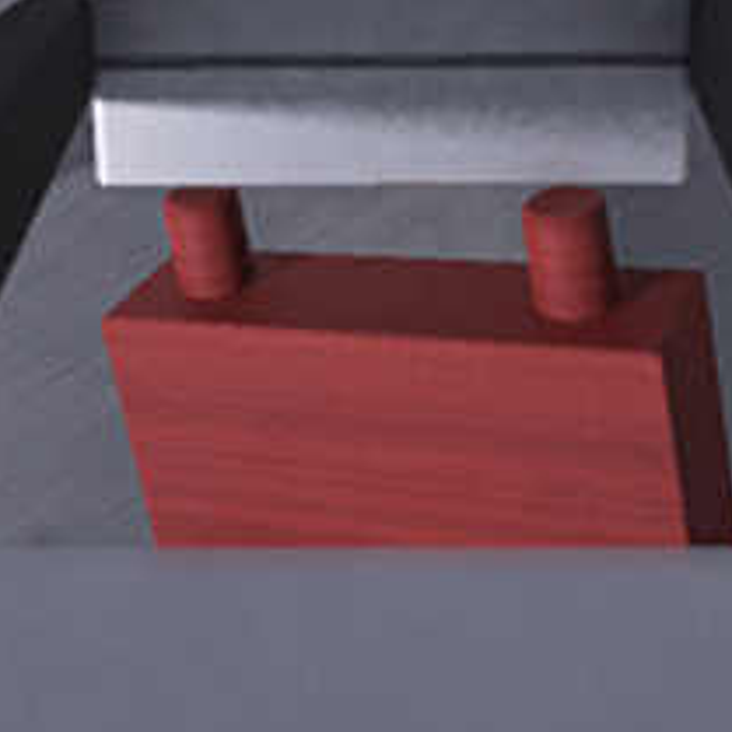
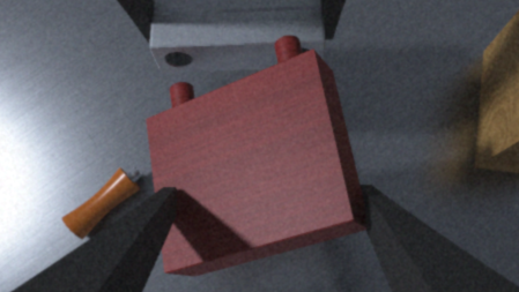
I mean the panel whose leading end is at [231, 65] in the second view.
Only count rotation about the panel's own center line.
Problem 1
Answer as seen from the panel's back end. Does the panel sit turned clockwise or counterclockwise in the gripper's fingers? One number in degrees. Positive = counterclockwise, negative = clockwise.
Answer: +26
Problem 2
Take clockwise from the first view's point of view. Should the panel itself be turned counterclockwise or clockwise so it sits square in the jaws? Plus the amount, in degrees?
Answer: counterclockwise, 26°
